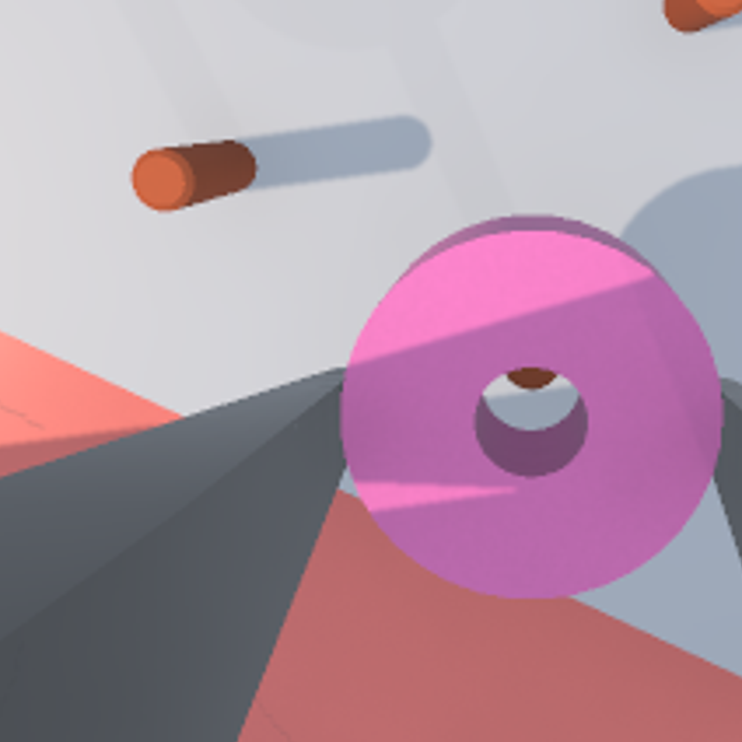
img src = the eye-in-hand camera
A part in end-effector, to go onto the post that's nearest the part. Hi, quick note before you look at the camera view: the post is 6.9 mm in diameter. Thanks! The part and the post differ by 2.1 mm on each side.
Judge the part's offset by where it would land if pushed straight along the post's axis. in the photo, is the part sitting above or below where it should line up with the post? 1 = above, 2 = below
2

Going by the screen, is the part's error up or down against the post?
The error is down on the screen.

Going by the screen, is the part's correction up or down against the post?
The correction is up on the screen.
